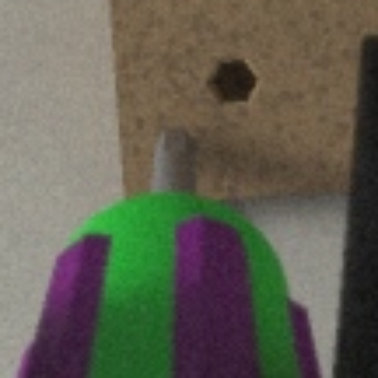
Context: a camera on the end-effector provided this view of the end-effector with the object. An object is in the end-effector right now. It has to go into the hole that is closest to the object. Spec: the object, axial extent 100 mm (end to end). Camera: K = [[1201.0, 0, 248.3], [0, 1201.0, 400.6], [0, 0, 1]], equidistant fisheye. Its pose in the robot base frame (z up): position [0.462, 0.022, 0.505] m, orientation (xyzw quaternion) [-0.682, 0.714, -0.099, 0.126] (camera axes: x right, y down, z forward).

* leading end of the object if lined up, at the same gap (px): (234, 82)
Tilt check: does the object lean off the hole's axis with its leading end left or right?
left
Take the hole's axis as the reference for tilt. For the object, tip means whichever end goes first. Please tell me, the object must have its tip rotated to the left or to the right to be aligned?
To the right.
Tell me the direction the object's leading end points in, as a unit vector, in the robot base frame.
[0.72, 0.05, -0.69]
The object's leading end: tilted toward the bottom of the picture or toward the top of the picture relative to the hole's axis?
up
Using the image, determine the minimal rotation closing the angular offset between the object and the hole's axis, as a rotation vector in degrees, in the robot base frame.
[-2, 9, -2]
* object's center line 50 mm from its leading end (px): (167, 335)
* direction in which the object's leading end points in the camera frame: [-0.04, -0.47, 0.88]
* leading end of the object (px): (175, 144)
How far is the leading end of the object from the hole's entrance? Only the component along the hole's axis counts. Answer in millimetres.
Hard to tell when looking along the axis: about 0 to 11 mm. A side view would help.
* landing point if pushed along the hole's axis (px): (176, 144)
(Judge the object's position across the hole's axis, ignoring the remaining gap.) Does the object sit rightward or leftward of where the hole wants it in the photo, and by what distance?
Leftward, 6.4 mm
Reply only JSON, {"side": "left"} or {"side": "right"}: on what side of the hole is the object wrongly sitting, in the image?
{"side": "left"}
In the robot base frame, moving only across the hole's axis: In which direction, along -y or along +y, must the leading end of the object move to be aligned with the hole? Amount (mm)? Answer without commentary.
-y, 6.8 mm
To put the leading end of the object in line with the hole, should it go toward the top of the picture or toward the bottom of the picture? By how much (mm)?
up, 6.8 mm
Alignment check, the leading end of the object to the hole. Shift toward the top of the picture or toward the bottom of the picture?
up
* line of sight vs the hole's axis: 4°
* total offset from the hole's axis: 9.3 mm
